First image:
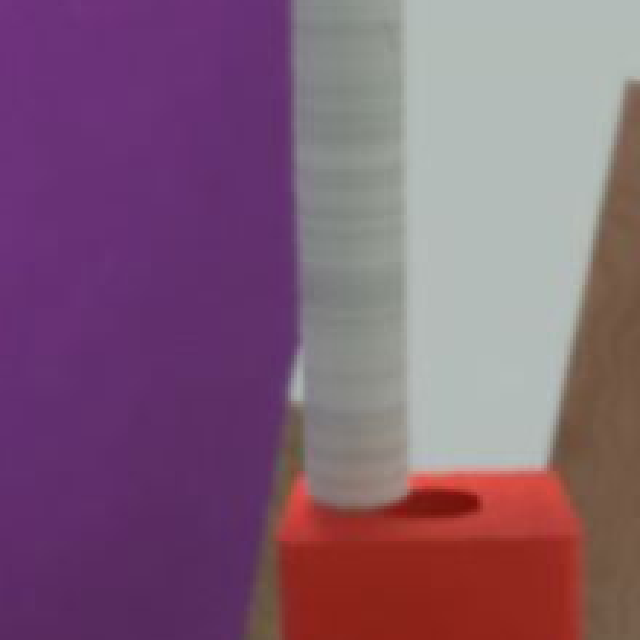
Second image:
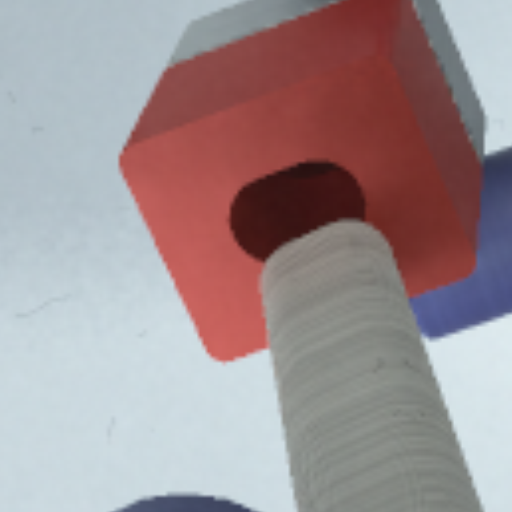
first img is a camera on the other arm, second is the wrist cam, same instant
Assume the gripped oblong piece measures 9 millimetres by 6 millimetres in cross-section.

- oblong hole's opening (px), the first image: (428, 502)
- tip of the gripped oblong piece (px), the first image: (358, 488)
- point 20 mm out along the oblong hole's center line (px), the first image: (421, 161)
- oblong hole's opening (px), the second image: (297, 213)
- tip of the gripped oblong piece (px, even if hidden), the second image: (326, 270)
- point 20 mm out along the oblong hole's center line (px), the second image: (261, 340)
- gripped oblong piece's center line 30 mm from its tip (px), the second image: (371, 449)
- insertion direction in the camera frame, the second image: [0.02, -0.31, 0.95]
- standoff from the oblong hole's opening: 1 mm
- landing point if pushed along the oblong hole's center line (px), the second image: (327, 264)
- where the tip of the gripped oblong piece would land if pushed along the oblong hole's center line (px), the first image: (359, 505)
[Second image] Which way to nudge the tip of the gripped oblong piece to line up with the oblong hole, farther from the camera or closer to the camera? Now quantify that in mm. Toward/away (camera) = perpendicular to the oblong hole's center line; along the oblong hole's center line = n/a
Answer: closer, 3 mm
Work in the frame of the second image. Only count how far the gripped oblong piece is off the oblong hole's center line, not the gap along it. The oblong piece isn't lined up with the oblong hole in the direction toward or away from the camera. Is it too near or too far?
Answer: Too far
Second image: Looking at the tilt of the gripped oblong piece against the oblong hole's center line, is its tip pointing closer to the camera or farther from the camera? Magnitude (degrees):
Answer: farther, 6.7°
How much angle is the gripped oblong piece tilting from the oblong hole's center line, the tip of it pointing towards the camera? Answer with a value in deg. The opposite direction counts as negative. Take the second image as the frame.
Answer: -6.7
